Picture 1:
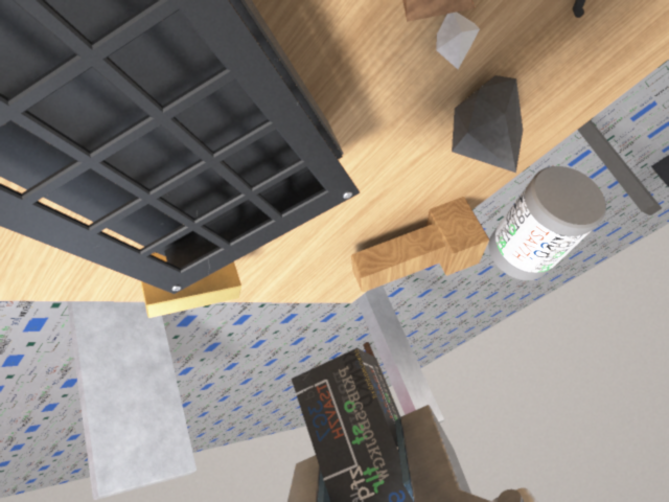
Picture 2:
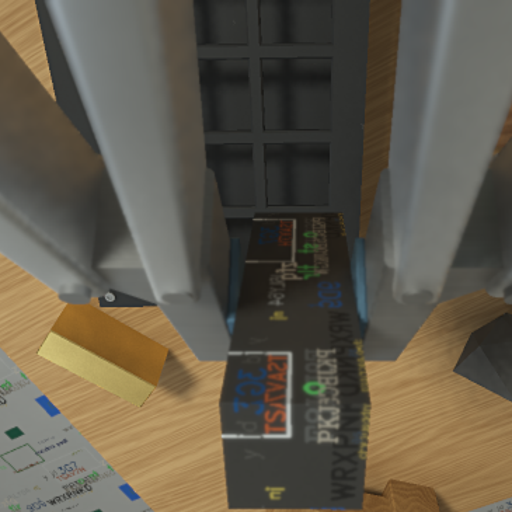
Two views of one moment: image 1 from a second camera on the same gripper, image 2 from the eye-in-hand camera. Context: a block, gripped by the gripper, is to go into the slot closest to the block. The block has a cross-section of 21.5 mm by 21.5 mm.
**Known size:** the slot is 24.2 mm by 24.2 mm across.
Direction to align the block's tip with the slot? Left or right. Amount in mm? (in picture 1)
Right, 2.1 mm
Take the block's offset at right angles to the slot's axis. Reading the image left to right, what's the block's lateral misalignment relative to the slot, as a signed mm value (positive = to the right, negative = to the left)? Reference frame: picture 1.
-2.1 mm
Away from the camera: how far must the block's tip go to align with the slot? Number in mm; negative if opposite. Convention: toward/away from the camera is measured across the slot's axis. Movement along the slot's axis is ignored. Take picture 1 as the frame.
8.2
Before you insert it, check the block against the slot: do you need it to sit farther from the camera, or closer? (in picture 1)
Farther
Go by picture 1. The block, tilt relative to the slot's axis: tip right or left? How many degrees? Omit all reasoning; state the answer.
0°
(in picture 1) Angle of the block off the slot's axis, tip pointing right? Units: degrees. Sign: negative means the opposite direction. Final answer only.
0
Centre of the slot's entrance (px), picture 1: (263, 161)
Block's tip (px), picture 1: (335, 367)
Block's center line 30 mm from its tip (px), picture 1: (373, 469)
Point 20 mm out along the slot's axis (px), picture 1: (279, 201)
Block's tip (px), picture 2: (298, 252)
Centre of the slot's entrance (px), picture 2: (297, 176)
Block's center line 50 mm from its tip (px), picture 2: (296, 366)
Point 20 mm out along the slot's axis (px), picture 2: (298, 193)
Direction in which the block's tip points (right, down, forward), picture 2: [0.01, -0.54, 0.84]
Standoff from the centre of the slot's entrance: 88.5 mm
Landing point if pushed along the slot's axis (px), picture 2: (298, 154)
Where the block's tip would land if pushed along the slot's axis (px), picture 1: (253, 151)
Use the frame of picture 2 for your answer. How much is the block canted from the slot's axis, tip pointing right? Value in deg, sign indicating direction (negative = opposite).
0
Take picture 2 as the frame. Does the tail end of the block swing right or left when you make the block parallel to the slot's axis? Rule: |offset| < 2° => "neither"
neither
